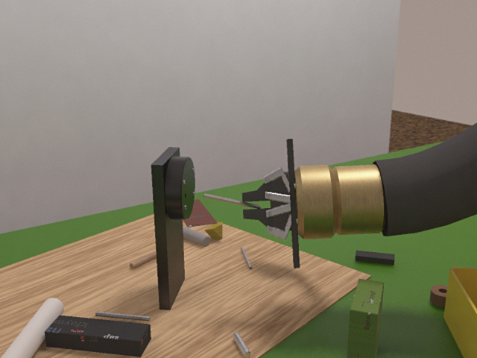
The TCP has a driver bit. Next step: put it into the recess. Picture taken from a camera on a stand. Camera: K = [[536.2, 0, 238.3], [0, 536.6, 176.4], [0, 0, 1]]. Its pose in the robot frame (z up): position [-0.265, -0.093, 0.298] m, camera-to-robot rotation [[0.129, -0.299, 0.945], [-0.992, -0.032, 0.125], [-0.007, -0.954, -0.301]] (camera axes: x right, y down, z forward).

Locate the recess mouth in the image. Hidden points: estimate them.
(185, 195)
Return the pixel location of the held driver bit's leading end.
(204, 195)
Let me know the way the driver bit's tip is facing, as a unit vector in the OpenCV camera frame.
[-0.98, -0.21, 0.07]
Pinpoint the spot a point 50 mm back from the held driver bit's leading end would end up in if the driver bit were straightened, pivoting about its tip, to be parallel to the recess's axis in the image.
(254, 197)
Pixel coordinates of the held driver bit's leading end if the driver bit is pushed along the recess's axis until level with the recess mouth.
(185, 194)
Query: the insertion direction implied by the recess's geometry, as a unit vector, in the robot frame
[0.00, 1.00, 0.00]
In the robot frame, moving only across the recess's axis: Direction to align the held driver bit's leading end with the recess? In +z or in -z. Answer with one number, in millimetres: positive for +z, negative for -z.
-1.2
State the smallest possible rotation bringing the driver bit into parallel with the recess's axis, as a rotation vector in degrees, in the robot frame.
[-11, 0, 0]
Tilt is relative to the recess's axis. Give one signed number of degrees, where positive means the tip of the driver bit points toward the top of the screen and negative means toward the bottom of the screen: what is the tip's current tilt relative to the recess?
10
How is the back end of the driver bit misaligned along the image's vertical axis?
Tilted down
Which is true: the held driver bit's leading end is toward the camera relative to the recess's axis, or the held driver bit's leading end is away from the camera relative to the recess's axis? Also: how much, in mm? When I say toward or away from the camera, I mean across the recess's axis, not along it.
Hard to tell from this view: probably between 17.0 mm toward and 2.0 mm away. A closer look or another angle would help.
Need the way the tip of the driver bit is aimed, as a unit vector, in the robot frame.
[0.00, 0.98, 0.18]
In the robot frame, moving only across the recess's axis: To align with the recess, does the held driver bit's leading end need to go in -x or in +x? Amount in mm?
Unclear from this view: somewhere between 4.0 mm -x and 7.0 mm +x. A closer look or another angle would help.
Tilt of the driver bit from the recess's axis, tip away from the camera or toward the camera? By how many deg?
Toward, 4 degrees
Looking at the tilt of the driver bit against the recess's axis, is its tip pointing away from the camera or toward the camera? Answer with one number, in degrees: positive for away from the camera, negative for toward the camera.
-4
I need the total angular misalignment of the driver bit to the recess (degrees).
11 degrees
